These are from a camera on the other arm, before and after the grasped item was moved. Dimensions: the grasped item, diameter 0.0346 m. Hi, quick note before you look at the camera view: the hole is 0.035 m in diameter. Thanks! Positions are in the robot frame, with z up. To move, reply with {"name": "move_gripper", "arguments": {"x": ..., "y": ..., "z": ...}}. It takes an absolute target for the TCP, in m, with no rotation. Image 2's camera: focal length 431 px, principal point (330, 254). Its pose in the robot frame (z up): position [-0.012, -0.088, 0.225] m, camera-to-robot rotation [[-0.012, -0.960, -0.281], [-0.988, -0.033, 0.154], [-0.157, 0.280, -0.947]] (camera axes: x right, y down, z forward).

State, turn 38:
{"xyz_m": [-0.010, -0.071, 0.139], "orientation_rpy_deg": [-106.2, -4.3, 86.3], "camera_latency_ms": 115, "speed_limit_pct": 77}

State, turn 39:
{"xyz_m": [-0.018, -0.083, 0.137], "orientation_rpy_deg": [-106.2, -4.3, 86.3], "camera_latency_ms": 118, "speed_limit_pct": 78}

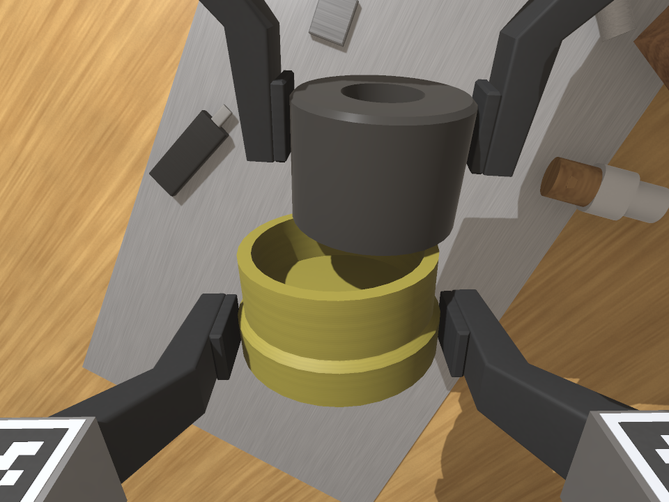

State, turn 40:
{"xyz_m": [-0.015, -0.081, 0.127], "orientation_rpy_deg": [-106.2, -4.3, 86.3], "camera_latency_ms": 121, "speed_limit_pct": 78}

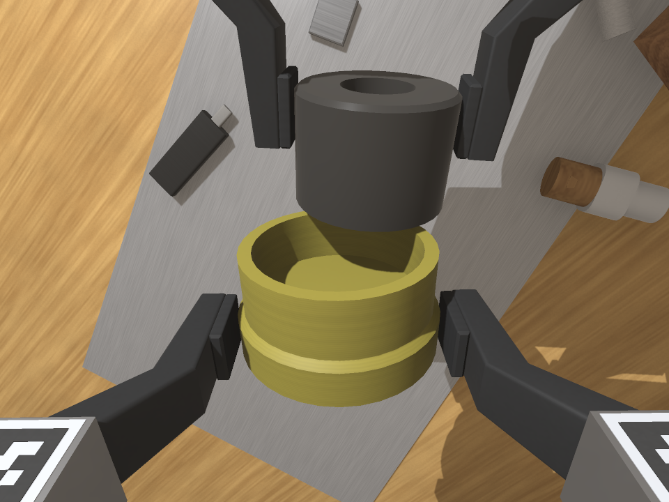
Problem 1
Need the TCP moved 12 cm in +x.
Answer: {"name": "move_gripper", "arguments": {"x": 0.105, "y": -0.081, "z": 0.127}}
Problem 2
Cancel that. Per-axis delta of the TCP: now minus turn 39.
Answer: [0.003, 0.002, -0.010]
